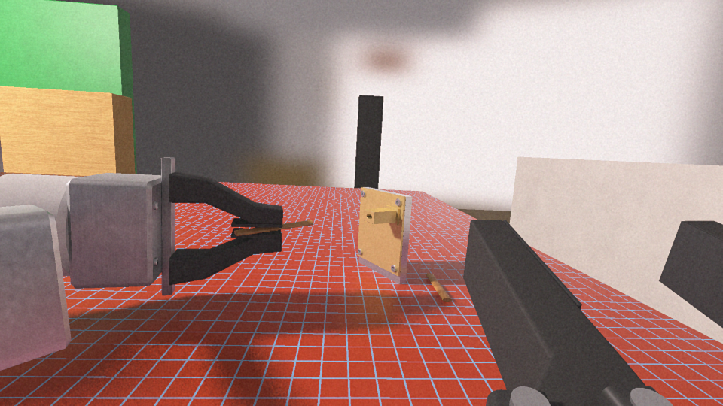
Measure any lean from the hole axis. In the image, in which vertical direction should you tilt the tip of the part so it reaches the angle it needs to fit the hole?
Down
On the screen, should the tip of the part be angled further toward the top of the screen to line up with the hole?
No
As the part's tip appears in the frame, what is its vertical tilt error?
Tip tilted up
